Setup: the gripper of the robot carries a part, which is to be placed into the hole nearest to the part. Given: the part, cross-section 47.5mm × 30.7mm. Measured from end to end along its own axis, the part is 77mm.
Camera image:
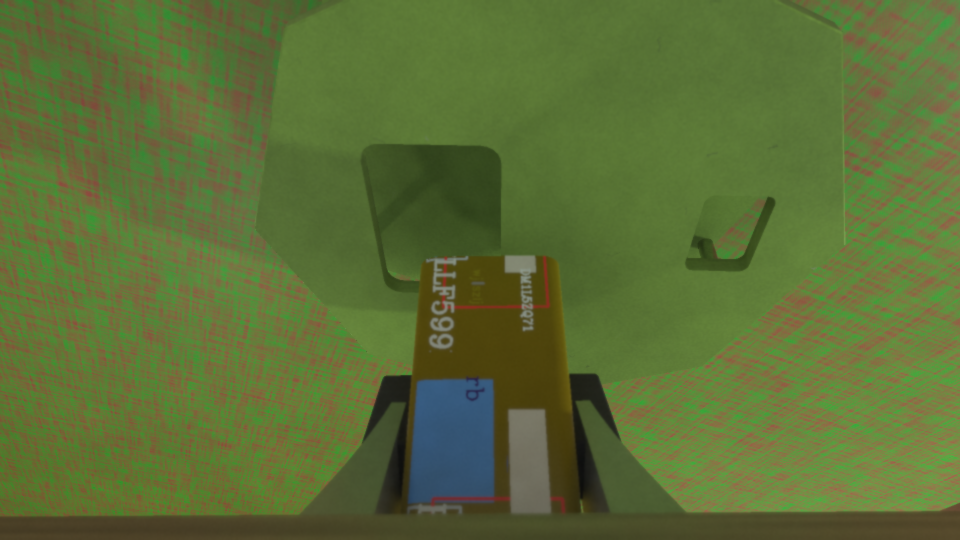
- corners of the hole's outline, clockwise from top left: (356, 143), (501, 146), (500, 295), (386, 291)
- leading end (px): (490, 313)
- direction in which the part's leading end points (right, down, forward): [0.01, -0.80, 0.60]

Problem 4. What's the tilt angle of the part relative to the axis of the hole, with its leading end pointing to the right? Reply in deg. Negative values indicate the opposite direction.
-4

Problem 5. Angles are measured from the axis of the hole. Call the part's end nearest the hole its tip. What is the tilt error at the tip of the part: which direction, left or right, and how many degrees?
Left, 4°
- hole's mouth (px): (436, 227)

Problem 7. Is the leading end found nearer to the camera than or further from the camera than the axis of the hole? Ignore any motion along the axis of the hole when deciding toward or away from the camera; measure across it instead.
further

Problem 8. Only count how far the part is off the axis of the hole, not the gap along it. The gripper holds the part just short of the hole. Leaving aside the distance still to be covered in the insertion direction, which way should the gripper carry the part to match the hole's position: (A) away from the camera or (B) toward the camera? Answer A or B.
B
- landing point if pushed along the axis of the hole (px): (493, 271)
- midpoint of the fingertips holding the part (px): (490, 399)
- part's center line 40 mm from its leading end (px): (491, 474)

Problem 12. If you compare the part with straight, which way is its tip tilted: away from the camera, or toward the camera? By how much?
Toward the camera, 7 degrees

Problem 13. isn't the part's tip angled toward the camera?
yes

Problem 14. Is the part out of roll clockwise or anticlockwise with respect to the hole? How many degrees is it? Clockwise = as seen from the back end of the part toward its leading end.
0°
